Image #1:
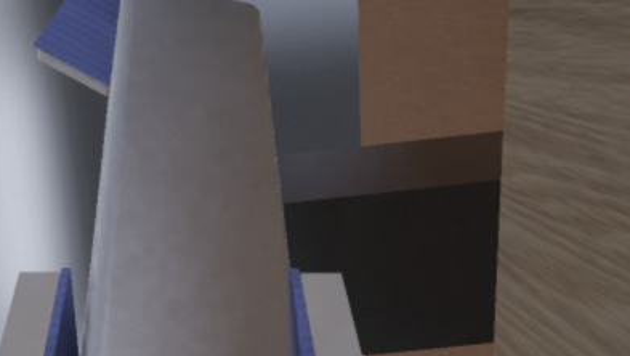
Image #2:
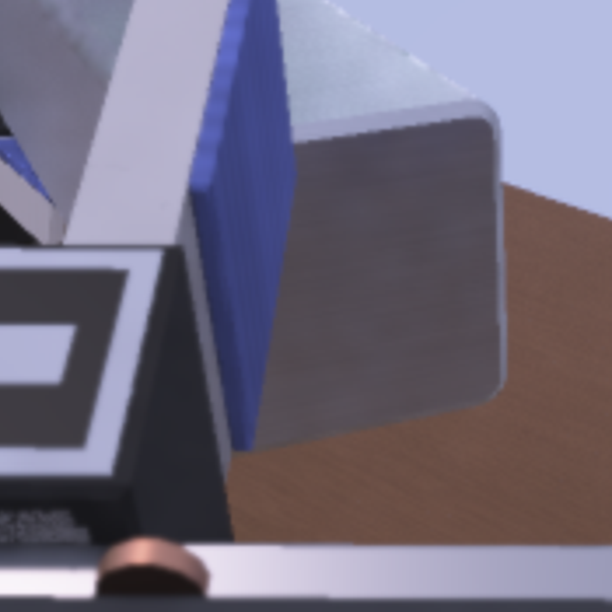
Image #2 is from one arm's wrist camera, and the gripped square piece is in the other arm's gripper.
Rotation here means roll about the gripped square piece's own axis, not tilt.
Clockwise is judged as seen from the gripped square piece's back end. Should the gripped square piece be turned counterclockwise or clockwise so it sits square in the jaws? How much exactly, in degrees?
10 deg counterclockwise

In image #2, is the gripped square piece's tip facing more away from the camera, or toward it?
Toward
